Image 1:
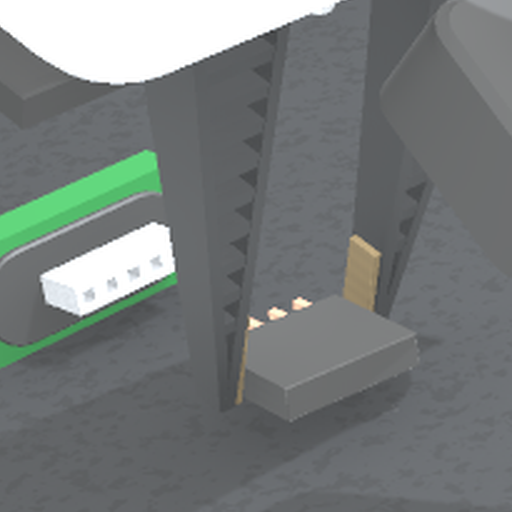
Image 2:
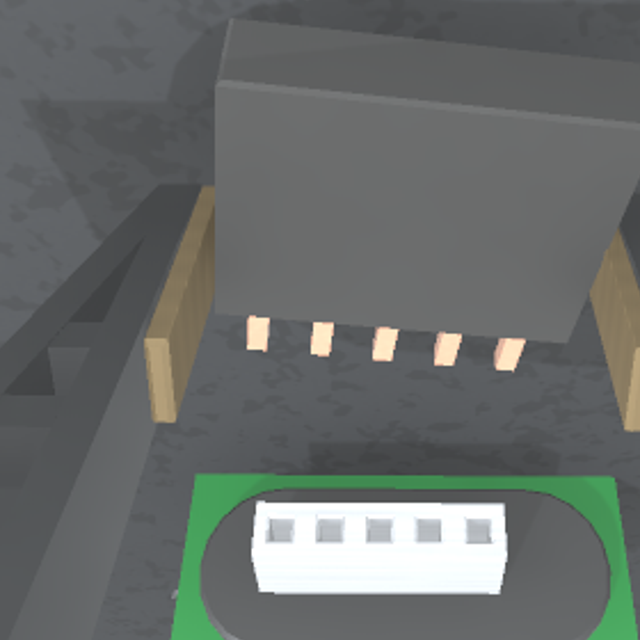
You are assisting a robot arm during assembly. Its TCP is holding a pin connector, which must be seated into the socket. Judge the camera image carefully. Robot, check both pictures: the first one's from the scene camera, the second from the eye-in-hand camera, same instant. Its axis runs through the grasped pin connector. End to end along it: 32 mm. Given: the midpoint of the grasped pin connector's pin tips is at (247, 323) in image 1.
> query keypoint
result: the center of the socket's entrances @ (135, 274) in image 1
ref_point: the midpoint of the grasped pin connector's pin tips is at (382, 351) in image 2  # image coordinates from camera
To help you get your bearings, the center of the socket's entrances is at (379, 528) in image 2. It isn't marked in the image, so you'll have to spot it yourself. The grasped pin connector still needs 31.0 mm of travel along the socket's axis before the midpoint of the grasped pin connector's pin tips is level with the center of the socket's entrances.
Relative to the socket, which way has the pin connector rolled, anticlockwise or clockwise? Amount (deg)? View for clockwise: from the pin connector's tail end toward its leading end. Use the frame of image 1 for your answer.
clockwise, 1 deg

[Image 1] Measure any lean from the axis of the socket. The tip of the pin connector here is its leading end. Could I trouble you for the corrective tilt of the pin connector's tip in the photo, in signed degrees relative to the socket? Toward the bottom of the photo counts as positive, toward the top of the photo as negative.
+4°

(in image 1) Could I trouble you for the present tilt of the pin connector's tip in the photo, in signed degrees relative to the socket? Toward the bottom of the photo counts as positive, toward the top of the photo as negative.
-4°

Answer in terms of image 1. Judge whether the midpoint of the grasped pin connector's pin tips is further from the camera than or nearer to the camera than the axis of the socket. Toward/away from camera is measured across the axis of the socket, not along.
further

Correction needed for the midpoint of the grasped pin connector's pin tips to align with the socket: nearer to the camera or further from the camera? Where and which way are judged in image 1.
nearer

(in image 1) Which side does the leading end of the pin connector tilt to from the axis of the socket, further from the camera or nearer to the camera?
further
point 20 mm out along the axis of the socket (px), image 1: (206, 300)
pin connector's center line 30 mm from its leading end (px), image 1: (348, 374)
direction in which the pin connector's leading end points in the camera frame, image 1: [-0.61, -0.33, 0.72]
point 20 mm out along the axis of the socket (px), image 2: (379, 433)
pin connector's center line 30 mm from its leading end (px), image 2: (437, 89)
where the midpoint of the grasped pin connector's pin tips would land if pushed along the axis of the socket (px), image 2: (383, 514)
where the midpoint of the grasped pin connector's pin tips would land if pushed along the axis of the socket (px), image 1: (135, 283)
